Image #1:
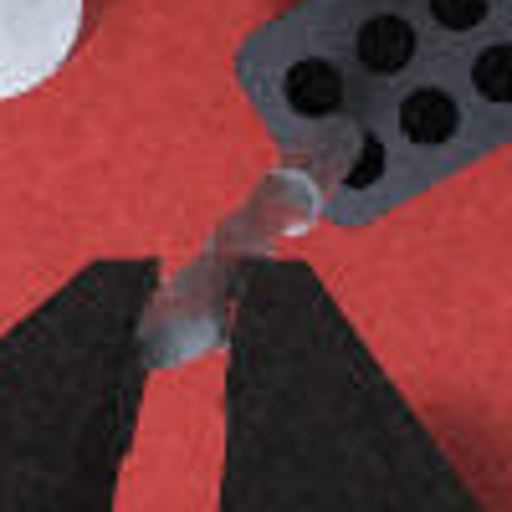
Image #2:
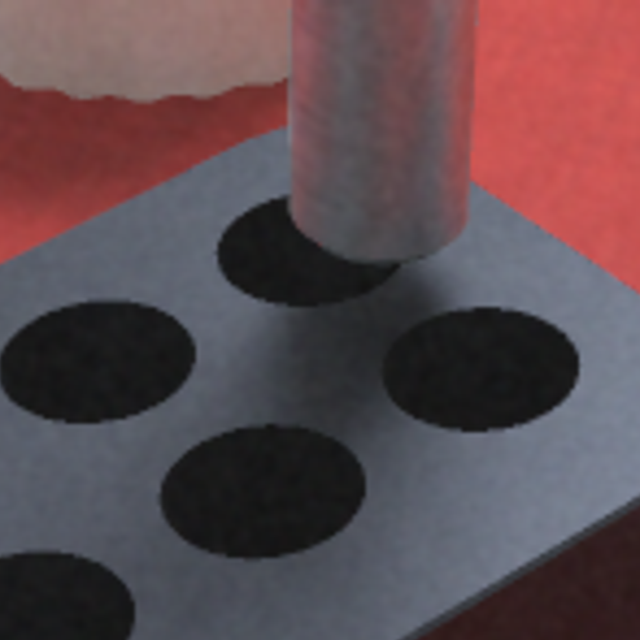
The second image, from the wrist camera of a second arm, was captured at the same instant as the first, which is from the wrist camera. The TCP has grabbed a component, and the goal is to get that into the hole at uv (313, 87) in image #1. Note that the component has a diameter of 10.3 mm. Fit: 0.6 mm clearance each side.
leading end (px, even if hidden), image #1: (336, 140)
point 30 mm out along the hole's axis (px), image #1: (306, 104)
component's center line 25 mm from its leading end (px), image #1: (314, 167)
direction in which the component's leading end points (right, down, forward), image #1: [0.18, -0.16, 0.97]
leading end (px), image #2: (378, 226)
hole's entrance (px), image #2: (480, 368)
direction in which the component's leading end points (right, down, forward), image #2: [-0.10, 0.69, 0.72]
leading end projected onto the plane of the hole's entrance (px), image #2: (384, 279)
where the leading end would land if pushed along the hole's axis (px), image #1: (336, 137)
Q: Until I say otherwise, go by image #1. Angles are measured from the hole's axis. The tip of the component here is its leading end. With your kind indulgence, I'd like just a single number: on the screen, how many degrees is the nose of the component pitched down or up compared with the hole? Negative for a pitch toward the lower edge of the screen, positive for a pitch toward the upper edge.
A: +3°
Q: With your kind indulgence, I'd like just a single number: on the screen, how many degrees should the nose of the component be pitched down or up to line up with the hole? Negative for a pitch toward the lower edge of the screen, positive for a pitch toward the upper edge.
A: -3°
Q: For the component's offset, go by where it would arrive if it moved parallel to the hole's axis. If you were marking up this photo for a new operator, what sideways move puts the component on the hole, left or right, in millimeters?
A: Left, 4.3 mm
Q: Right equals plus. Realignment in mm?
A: -4.3 mm
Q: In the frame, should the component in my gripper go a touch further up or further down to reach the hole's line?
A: up
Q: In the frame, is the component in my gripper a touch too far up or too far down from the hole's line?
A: down
